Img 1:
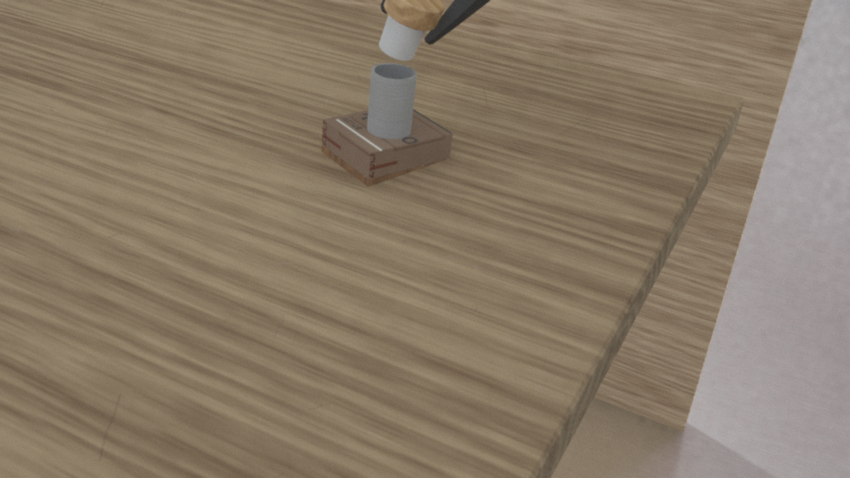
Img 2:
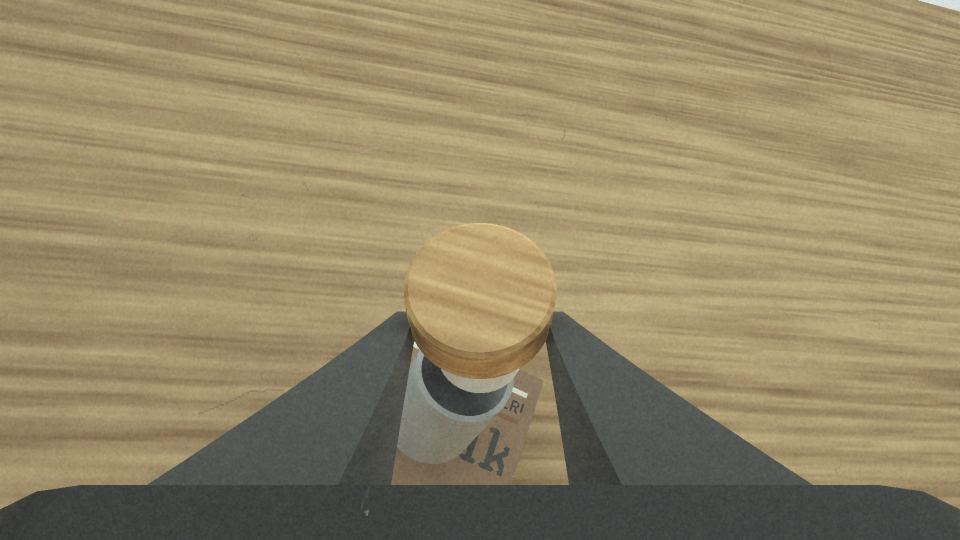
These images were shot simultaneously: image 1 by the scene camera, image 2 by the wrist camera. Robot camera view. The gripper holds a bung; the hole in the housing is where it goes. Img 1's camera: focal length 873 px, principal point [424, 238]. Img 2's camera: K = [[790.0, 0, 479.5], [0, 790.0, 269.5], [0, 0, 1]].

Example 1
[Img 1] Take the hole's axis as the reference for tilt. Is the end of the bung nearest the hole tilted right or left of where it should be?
left

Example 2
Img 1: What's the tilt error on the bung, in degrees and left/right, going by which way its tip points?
15.6° left

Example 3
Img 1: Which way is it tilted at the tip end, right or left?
left

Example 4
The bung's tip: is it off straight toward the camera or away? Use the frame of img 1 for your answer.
Away, by 7.8°.

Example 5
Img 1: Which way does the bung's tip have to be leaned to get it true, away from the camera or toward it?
Toward
